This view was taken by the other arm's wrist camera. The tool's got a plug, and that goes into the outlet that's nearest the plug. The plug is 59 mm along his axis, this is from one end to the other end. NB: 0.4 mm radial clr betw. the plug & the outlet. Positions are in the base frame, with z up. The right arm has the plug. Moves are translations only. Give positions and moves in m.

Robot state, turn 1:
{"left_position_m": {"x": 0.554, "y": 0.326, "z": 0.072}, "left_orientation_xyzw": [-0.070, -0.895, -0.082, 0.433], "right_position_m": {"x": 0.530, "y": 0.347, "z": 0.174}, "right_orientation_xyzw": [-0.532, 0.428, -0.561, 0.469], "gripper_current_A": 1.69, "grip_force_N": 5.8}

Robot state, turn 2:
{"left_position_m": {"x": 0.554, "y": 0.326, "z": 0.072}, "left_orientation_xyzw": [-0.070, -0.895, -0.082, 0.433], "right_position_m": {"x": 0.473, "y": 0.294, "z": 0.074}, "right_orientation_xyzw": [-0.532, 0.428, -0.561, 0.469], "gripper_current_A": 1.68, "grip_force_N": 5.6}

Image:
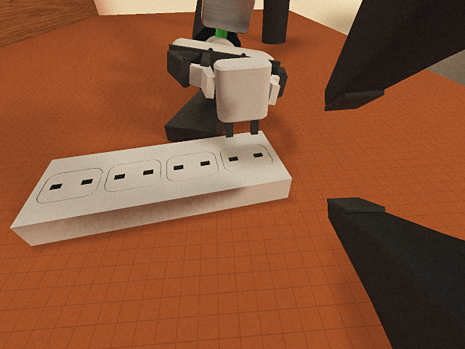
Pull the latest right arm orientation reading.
[-0.532, 0.428, -0.561, 0.469]

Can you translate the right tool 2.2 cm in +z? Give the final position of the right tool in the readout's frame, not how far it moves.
{"x": 0.473, "y": 0.294, "z": 0.096}
